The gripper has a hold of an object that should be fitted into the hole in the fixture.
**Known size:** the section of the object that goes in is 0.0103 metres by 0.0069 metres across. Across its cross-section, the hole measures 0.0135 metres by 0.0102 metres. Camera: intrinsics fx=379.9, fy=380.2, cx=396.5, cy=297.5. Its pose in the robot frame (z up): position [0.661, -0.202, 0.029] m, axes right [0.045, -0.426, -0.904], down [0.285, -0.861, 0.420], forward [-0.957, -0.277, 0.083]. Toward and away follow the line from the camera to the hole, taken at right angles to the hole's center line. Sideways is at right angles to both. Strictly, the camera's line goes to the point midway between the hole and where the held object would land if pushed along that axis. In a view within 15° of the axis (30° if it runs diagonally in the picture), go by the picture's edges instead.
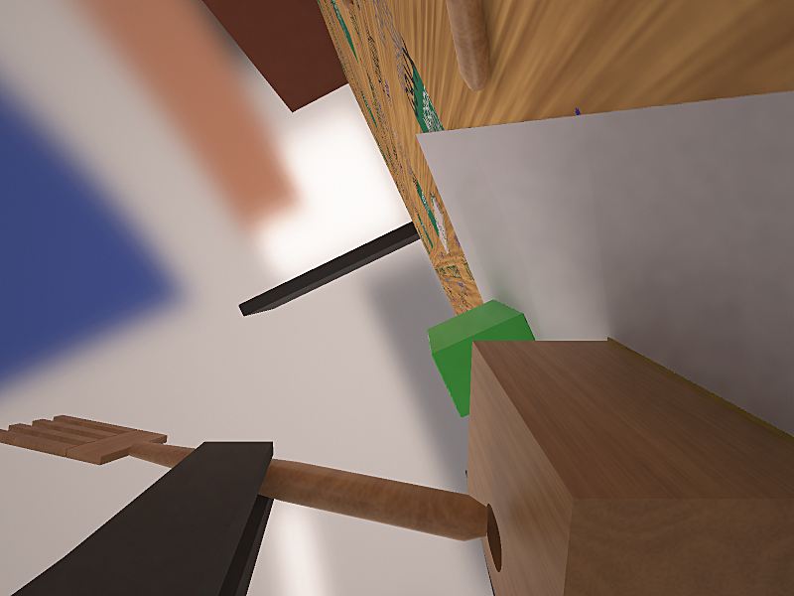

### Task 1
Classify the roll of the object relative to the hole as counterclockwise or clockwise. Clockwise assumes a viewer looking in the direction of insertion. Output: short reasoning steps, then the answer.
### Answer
Across its leading end, its midline runs from [486, 532] to [487, 510]
Matched to the hole, that would run from [486, 530] to [487, 512]
So it's rolled about 16° counterclockwise
Answer: Counterclockwise

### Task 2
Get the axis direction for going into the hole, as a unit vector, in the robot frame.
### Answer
[0.04, -0.43, -0.90]

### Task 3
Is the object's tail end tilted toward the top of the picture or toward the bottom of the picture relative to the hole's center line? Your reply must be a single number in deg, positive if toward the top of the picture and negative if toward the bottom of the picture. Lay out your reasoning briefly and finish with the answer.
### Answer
Leading end at [487, 521]
50 mm back along its center line: [263, 475]
If it were straight, that would be at [234, 521]
The difference has a component of 49.8 px toward the top of the picture
At about 5.36 px/mm, that's 49.8 / 5.36 = 9.3 mm
Its tail end leans asin(9.3 / 50) = 11° that way, so its leading end points toward the bottom of the picture
Answer: 11

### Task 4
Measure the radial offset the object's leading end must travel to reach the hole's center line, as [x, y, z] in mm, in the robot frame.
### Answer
[-4.2, -7.7, 3.4]

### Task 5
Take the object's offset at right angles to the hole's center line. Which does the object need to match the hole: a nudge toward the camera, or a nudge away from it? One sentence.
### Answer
It needs a nudge away from the camera.

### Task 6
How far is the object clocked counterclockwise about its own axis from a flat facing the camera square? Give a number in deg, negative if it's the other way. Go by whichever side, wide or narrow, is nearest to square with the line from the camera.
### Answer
-25

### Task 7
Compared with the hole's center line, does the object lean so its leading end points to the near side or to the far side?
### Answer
Near side

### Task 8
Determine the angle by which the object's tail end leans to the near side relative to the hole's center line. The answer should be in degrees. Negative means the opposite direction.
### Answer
-9

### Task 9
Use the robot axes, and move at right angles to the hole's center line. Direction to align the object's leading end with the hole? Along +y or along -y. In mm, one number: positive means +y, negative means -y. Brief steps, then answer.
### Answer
Move toward the bottom of the picture ≈ 2.5 mm, along [0.74, -0.59, 0.32]
Move to the far side ≈ 9.1 mm, along [-0.67, -0.68, 0.29]
y: 2.5 × -0.59 + 9.1 × -0.68 = -7.7 mm
Answer: -7.7

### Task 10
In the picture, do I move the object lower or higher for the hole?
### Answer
Move it lower in the picture.

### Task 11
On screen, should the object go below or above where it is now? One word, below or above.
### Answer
below

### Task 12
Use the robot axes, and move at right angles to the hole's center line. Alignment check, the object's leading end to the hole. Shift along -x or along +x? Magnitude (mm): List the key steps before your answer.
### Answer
Move toward the bottom of the picture ≈ 2.5 mm, along [0.74, -0.59, 0.32]
Move to the far side ≈ 9.1 mm, along [-0.67, -0.68, 0.29]
x: 2.5 × 0.74 + 9.1 × -0.67 = -4.2 mm
Answer: -x, 4.2 mm

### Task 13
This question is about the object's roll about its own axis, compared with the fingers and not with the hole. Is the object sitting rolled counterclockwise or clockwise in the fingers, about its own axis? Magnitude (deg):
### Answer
Counterclockwise, 16°

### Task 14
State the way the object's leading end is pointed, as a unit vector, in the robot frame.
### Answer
[0.29, -0.41, -0.86]

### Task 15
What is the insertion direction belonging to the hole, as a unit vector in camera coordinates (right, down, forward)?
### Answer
[1.00, 0.00, 0.00]

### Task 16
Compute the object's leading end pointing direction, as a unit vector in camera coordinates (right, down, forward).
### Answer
[0.97, 0.08, -0.23]

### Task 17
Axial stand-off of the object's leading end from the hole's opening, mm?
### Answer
2.9 mm

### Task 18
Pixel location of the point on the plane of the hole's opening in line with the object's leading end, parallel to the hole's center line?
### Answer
[501, 521]

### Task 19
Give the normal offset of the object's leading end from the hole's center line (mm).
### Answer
9.4 mm
